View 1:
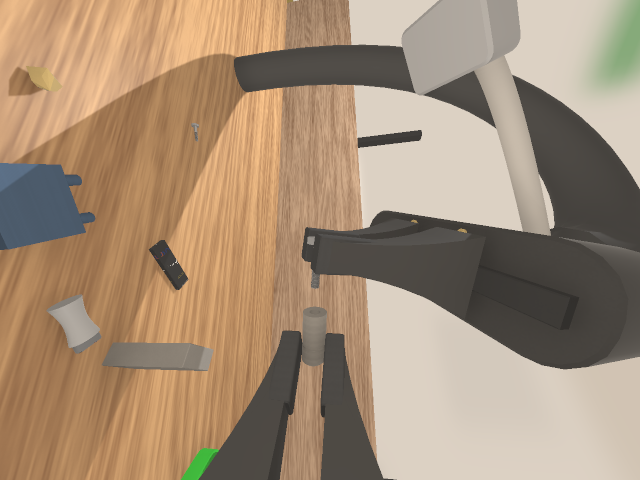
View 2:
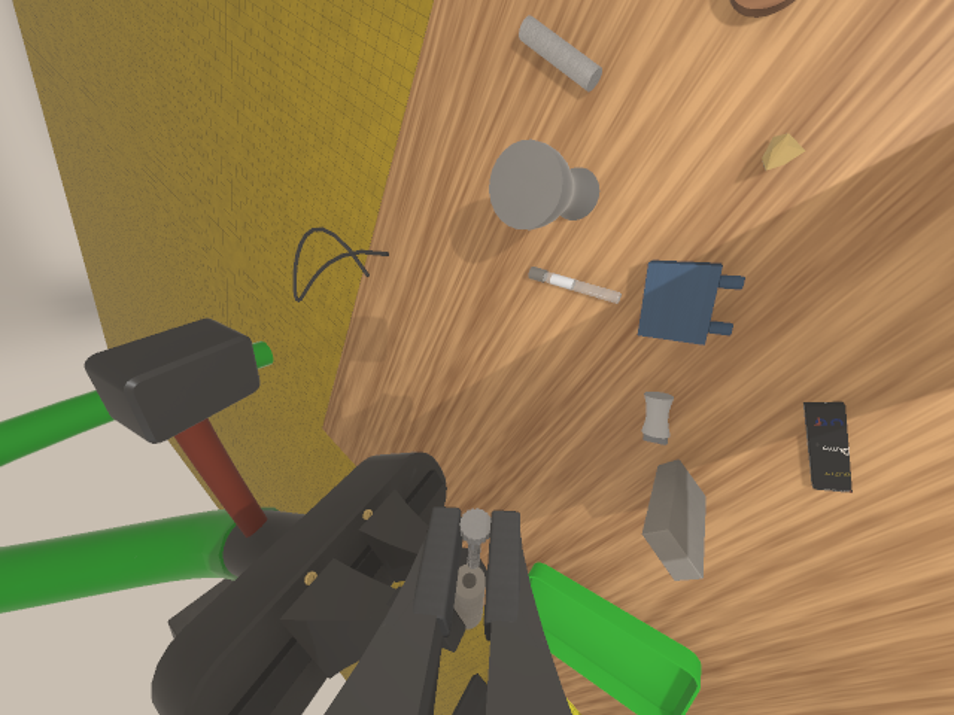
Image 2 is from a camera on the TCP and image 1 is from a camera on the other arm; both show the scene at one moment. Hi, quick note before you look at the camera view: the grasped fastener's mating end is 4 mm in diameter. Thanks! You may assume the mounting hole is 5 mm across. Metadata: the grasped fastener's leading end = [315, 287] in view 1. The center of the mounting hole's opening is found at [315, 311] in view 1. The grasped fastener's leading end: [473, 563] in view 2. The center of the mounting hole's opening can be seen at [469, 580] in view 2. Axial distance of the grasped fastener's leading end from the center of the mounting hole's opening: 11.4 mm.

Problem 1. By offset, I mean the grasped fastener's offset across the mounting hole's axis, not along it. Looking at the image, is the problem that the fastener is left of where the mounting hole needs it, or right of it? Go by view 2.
It's right of it.

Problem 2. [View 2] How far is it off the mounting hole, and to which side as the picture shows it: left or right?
1.1 mm to the right

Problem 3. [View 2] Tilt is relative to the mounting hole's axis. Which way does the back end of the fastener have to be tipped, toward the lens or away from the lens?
Away from the lens

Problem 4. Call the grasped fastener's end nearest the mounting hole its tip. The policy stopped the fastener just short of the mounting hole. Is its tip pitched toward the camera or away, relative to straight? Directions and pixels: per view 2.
Its tip is pitched away from the camera.
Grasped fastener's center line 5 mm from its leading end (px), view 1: [315, 276]
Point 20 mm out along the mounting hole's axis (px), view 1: [316, 270]
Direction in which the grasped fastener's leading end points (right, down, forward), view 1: [-0.07, 0.99, 0.10]
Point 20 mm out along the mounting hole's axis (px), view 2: [470, 548]
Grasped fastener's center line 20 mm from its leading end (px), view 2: [475, 529]
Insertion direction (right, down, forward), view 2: [-0.05, 0.86, 0.52]
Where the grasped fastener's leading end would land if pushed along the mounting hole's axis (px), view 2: [472, 580]
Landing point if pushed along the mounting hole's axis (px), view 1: [314, 310]

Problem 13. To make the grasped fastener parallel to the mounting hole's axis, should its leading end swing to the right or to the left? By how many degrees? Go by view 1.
Right, 2 degrees
